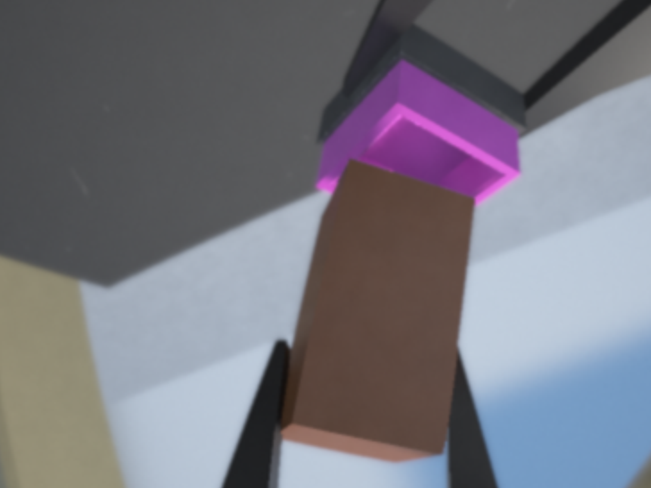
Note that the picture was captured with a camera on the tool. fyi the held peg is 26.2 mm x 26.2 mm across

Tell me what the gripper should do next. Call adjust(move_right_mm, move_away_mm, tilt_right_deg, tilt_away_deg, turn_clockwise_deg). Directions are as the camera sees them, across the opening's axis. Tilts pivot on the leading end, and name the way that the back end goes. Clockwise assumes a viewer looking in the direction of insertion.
adjust(4.4, 1.7, 5, -8, 15)

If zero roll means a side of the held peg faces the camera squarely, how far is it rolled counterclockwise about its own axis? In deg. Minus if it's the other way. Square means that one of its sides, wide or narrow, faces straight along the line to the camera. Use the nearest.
-13

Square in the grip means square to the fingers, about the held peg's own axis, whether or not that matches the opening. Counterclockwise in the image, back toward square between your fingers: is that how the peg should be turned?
Yes
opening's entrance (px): [415, 179]
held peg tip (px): [393, 207]
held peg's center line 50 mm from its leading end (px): [350, 444]
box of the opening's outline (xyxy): [334, 119, 500, 228]
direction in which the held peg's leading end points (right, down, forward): [0.15, -0.92, 0.36]
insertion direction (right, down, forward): [0.05, -0.87, 0.48]
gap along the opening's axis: 9.7 mm
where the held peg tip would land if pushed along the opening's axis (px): [396, 173]
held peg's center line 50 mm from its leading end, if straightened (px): [373, 440]
